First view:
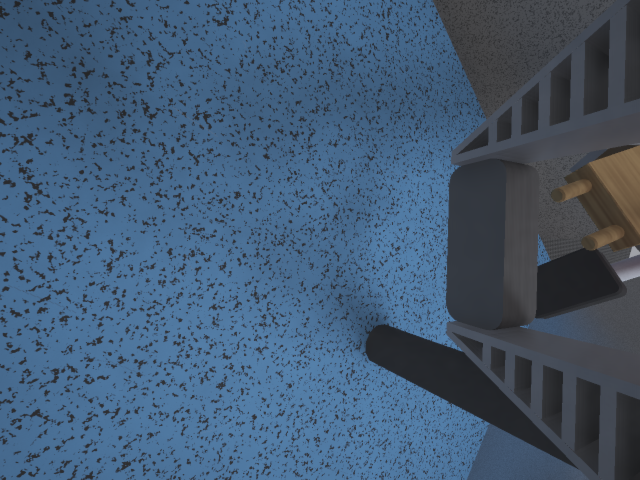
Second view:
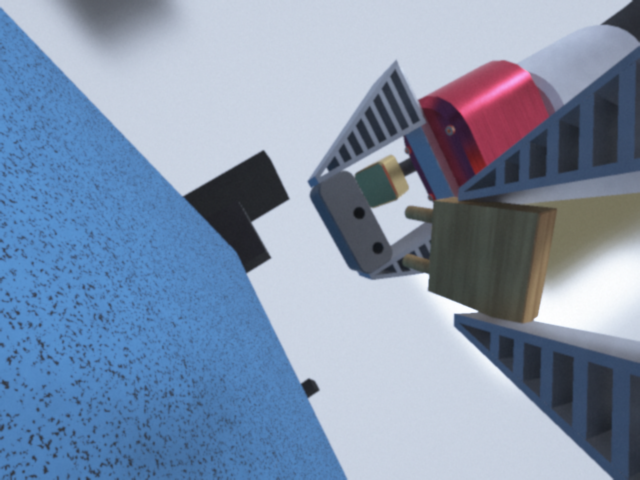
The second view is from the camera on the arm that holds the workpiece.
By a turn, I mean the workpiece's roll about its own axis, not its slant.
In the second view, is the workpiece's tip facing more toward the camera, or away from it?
Away
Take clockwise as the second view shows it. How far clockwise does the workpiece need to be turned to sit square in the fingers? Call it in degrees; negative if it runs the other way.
14
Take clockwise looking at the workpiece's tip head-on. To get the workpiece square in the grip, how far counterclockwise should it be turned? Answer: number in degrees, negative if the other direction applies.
14
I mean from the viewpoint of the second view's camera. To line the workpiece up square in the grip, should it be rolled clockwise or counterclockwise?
Clockwise
